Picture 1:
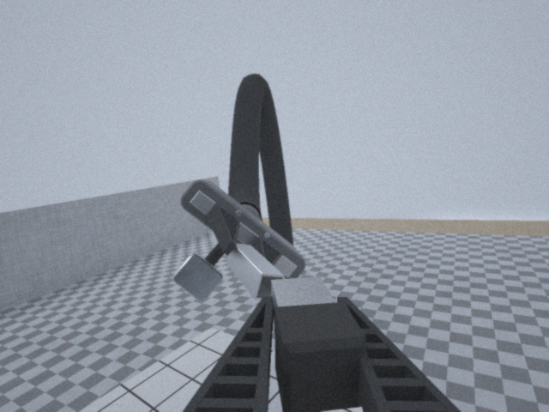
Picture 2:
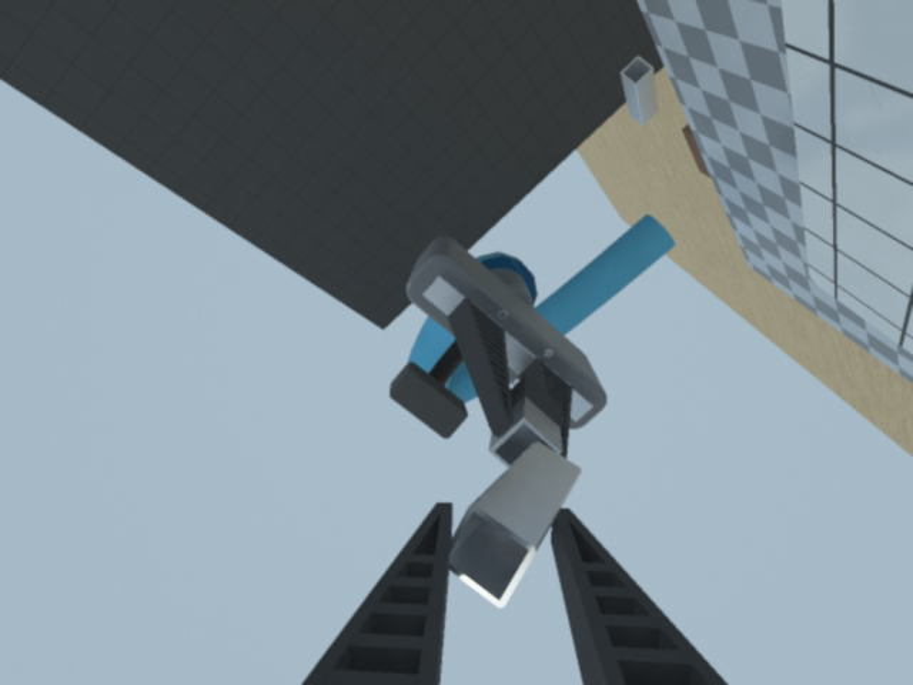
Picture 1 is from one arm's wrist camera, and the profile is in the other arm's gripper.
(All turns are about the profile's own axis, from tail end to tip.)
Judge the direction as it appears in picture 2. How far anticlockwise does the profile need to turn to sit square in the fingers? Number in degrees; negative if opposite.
25
